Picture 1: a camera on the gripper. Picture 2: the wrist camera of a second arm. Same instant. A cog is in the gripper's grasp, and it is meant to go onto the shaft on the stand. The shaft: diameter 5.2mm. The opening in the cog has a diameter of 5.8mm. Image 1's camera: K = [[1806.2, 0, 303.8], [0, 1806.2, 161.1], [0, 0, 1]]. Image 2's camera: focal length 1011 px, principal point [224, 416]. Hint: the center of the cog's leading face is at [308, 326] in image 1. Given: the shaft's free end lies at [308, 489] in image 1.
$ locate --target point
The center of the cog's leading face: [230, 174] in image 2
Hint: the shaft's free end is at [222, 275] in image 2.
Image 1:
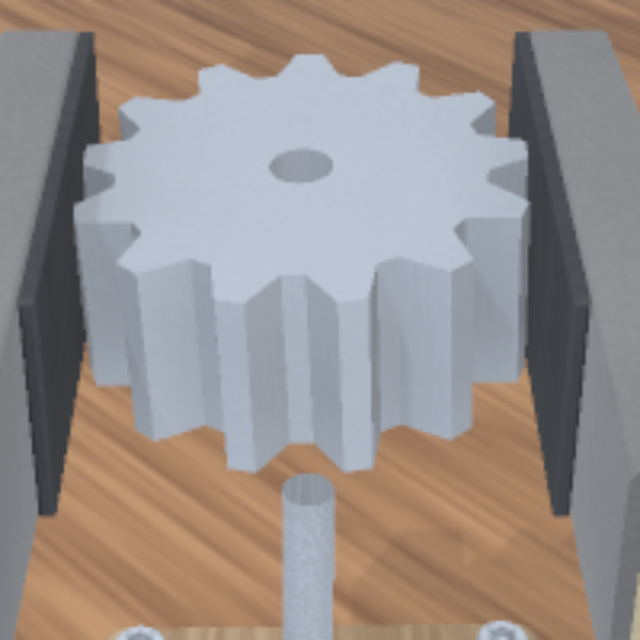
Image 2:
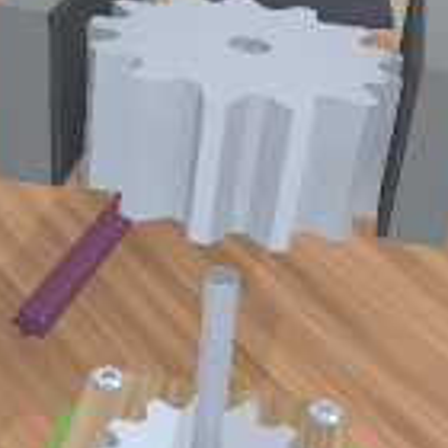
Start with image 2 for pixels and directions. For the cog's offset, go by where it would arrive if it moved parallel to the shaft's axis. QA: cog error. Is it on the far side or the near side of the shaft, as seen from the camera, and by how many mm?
Near side, 2 mm
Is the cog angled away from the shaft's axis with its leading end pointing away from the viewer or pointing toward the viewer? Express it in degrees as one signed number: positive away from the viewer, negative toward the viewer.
-3.2
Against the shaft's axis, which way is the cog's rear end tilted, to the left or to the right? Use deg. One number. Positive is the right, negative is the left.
2.6
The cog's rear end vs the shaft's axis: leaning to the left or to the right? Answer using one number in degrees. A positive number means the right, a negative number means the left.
2.6
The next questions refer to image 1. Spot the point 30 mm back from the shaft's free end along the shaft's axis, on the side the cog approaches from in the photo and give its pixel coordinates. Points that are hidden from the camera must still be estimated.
[308, 229]
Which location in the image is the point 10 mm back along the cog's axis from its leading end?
[304, 239]
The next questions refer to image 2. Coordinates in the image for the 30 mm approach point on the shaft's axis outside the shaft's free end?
[240, 87]
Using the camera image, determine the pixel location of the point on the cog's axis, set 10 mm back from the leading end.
[240, 105]
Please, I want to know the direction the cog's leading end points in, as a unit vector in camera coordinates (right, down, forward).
[-0.13, 0.78, 0.62]
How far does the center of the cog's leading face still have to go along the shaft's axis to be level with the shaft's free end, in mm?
18 mm
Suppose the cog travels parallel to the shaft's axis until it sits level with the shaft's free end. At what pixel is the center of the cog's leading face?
[220, 282]
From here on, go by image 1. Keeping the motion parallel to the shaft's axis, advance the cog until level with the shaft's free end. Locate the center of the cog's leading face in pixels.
[308, 476]
